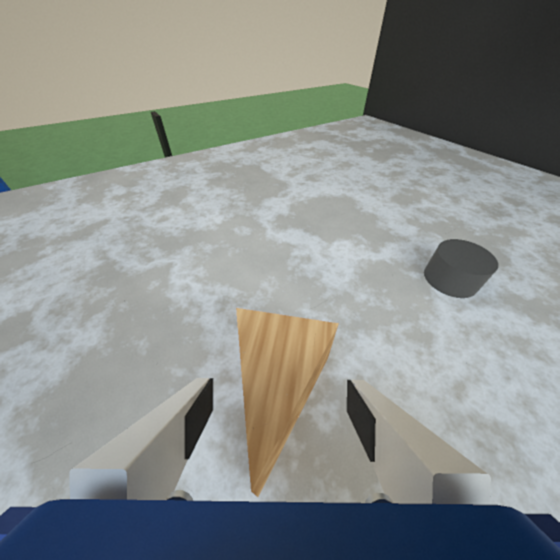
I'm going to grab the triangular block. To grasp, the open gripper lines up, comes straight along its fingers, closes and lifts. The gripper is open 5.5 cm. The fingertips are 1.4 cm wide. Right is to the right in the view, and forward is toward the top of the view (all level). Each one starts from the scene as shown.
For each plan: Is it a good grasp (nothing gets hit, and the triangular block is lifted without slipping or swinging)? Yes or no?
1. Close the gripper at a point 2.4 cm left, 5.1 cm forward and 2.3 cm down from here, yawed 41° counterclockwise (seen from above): No
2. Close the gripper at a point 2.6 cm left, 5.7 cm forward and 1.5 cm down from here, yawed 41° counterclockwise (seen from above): No
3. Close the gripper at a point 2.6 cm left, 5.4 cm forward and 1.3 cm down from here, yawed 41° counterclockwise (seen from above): No
